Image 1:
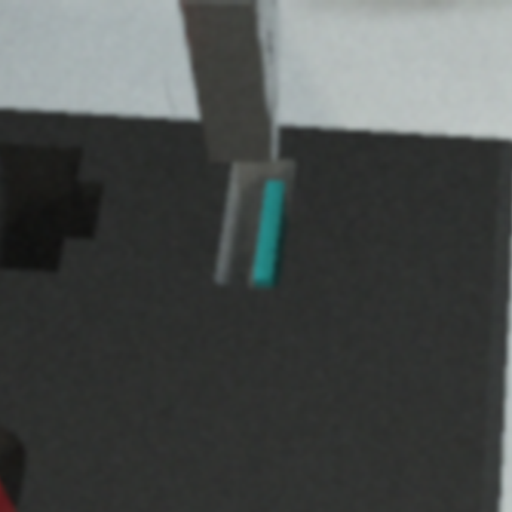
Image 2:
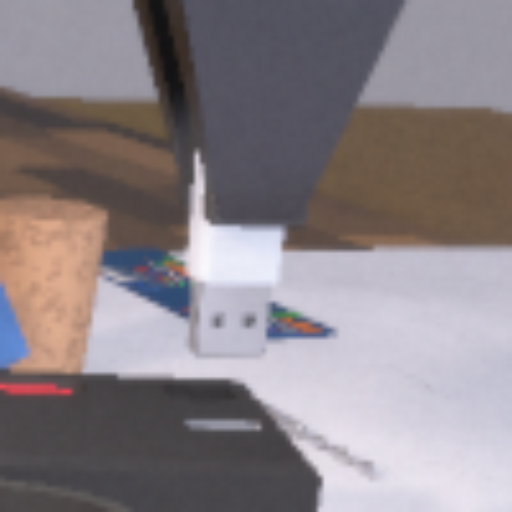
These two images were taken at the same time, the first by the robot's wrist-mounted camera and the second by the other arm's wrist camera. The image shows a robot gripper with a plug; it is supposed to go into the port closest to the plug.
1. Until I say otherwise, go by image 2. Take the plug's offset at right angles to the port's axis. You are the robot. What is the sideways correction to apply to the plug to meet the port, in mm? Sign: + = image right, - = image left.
+1.1 mm
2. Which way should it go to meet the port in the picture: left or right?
Right
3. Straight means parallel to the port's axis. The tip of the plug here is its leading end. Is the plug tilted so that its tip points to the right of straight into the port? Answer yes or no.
yes
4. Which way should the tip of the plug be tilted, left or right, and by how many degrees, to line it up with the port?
Left, 2 degrees
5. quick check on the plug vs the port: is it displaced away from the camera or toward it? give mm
toward the camera, 1.0 mm
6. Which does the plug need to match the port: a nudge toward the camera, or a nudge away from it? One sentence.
It needs a nudge away from the camera.
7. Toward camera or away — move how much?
1.0 mm away from the camera.
